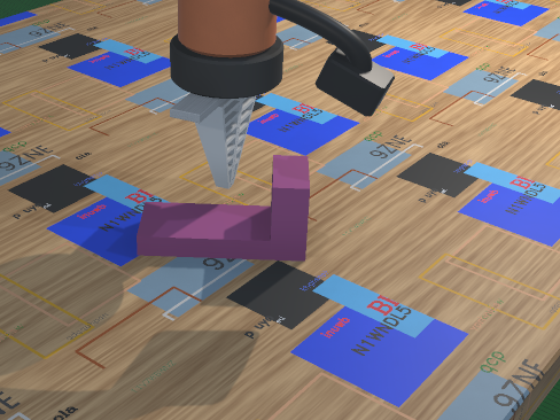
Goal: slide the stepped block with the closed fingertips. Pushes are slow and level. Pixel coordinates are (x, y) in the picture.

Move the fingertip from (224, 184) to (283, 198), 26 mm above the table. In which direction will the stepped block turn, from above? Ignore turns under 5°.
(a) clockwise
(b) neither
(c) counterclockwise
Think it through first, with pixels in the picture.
In the picture, it goes mostly right.
The center of mass is at (247, 218). Projected to the push's height, it's at (247, 209).
The push's line passes above the center of mass.
Pushing right, above the center of mass, turns it clockwise.
Answer: a
